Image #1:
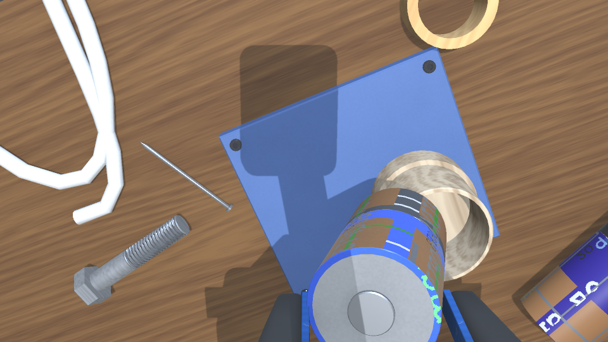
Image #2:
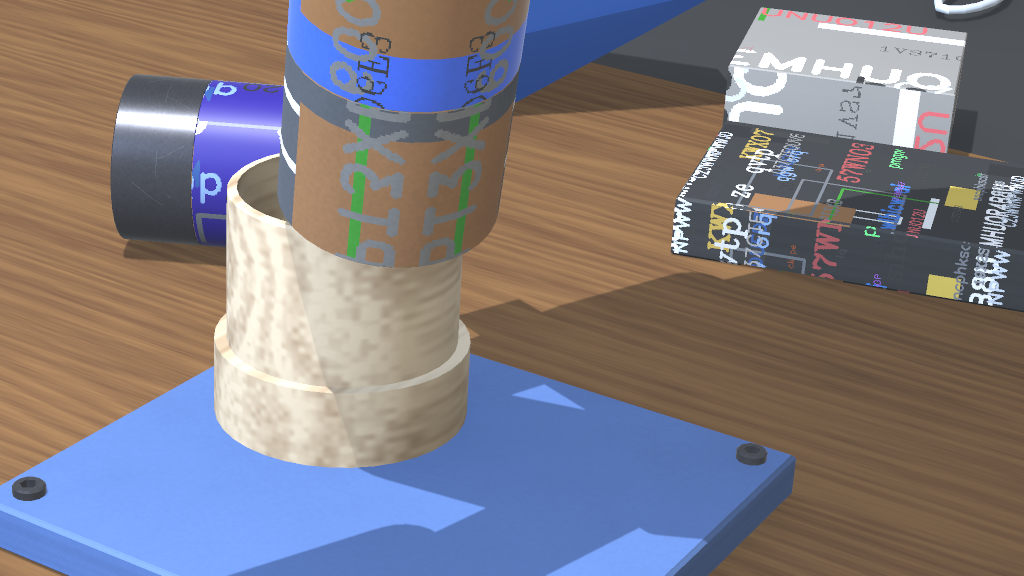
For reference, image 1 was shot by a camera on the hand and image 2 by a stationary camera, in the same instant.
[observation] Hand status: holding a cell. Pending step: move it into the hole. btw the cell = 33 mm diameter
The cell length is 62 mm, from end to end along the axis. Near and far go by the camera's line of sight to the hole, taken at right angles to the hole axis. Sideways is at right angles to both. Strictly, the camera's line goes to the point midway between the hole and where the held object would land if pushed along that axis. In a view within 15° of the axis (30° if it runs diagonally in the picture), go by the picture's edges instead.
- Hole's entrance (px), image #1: (441, 236)
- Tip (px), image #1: (397, 233)
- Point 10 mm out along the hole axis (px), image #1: (447, 249)
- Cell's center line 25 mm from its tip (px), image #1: (388, 259)
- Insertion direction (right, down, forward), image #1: [0.01, -0.32, 0.95]
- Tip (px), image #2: (388, 198)
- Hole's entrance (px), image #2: (346, 187)
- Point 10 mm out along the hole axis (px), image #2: (348, 127)
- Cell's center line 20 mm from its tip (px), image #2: (400, 88)
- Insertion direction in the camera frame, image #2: [-0.06, 0.91, 0.41]
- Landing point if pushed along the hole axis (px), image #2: (387, 226)
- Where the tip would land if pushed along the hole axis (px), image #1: (395, 228)

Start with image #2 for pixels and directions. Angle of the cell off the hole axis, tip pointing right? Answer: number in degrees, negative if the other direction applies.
-3

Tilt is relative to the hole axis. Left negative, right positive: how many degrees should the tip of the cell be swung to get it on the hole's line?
3°

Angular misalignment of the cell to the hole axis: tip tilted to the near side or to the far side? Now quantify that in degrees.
16° to the far side

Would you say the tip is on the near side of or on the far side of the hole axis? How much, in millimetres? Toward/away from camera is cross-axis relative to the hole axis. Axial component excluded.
15.4 mm to the near side

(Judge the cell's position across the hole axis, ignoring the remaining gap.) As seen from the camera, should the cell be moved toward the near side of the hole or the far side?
far

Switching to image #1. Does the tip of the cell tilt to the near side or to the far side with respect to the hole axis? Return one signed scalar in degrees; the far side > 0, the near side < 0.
12
